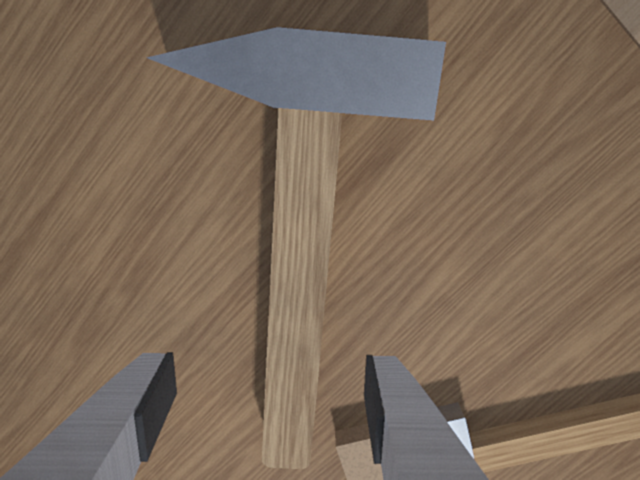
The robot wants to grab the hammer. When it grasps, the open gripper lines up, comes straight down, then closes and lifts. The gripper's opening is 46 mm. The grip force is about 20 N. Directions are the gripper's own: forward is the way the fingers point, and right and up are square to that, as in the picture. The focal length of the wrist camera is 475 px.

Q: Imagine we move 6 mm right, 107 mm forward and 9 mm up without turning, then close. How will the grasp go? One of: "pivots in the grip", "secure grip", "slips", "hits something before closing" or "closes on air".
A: pivots in the grip

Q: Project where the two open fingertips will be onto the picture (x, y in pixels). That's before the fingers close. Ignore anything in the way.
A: [252, 215] and [355, 216]

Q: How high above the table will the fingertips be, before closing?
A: 13 mm

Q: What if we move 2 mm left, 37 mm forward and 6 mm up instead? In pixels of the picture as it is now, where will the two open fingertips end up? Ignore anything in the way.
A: [201, 286] and [348, 288]

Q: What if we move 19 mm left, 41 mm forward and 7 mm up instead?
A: [149, 276] and [293, 278]

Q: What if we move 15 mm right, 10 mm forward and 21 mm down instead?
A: [244, 414] and [409, 415]

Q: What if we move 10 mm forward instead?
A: [186, 349] and [360, 352]
